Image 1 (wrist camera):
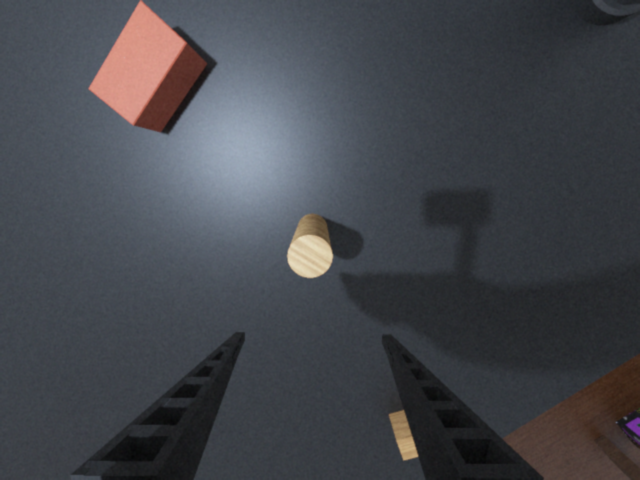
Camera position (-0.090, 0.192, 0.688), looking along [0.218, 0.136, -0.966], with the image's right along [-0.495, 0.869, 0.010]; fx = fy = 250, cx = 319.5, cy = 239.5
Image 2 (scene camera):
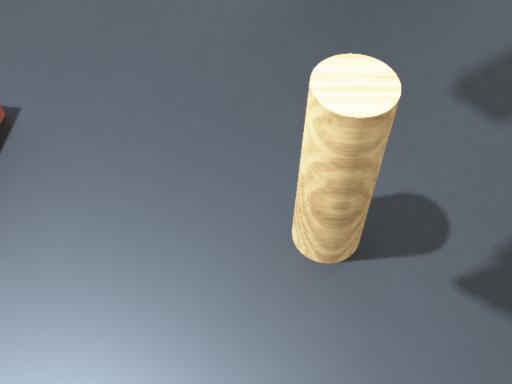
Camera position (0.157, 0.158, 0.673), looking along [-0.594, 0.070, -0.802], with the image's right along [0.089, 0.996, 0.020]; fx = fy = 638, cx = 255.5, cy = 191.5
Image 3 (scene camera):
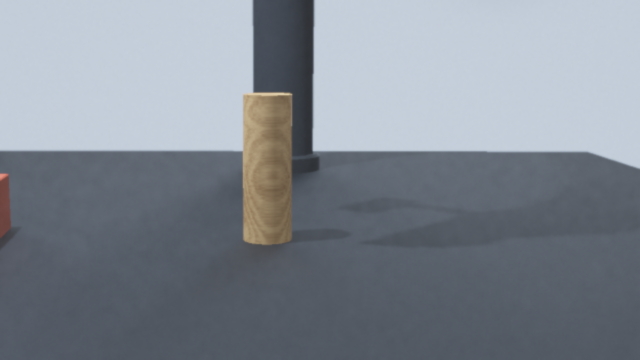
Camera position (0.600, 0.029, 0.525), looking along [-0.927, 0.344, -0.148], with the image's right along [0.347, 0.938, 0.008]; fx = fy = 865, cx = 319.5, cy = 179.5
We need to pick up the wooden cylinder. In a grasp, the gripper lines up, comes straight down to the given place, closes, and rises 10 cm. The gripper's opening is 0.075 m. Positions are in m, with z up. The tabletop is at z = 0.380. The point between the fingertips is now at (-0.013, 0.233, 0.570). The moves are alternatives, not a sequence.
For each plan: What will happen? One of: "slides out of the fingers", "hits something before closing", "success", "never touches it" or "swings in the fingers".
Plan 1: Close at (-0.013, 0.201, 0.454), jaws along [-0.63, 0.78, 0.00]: hits something before closing
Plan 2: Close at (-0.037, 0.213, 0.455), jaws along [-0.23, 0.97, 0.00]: success
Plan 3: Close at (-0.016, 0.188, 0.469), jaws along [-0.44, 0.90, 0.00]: hits something before closing
